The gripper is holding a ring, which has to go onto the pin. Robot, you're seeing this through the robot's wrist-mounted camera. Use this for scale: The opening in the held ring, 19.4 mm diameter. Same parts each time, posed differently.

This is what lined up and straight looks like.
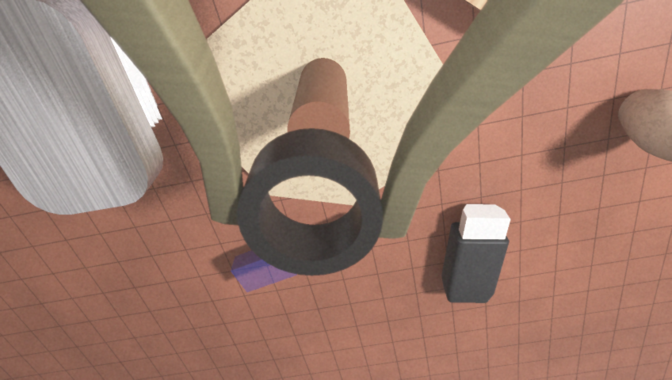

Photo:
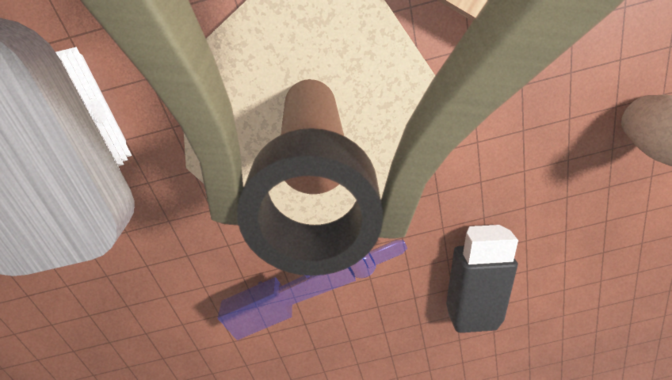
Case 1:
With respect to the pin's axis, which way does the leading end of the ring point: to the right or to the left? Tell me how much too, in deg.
right, 4°
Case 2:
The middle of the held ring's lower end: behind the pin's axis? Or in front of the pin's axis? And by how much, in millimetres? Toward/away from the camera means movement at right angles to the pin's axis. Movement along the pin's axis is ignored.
0.0 mm

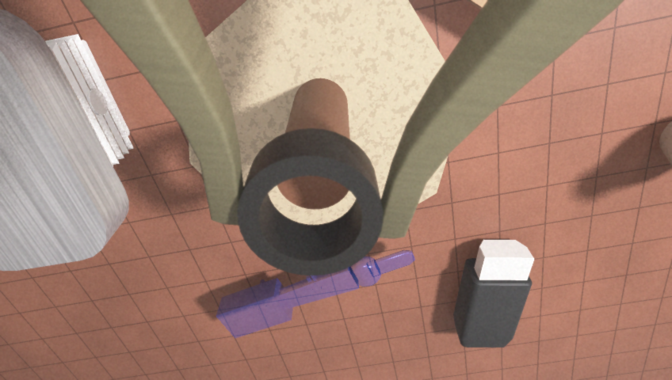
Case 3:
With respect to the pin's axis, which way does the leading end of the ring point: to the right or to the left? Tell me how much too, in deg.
left, 1°
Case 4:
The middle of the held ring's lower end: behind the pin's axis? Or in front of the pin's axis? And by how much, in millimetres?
0.0 mm

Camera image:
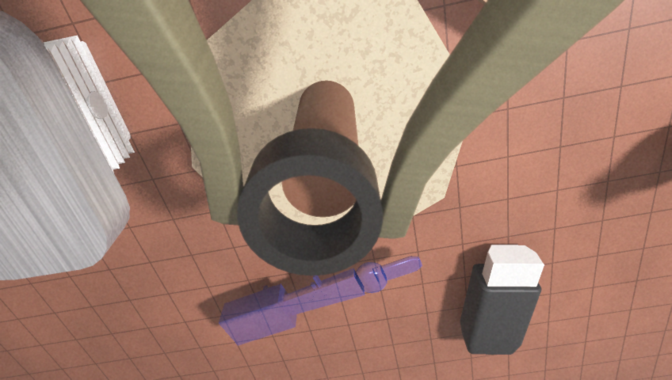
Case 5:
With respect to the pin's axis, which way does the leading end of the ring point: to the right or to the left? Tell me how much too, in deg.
0°
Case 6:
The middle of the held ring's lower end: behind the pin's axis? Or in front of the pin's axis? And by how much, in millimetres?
behind, 0.6 mm

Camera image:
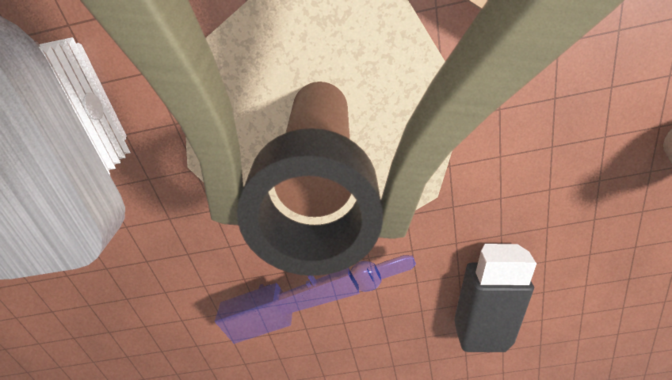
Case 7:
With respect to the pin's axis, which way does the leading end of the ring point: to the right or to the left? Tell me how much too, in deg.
0°
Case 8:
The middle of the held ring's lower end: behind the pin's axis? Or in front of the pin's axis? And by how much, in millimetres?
in front, 0.4 mm

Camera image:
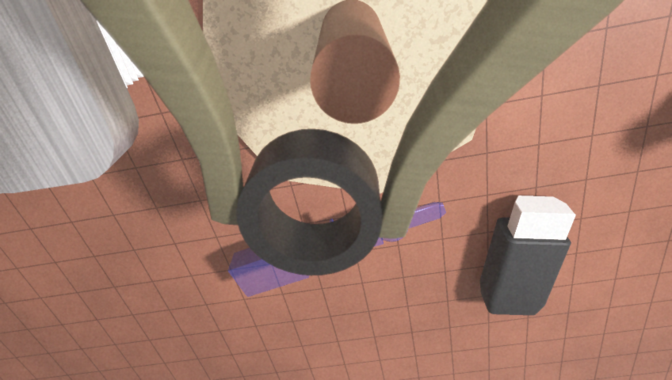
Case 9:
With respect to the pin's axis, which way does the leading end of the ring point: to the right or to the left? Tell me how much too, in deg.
right, 1°
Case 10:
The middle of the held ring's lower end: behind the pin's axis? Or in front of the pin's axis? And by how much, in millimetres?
behind, 22.0 mm
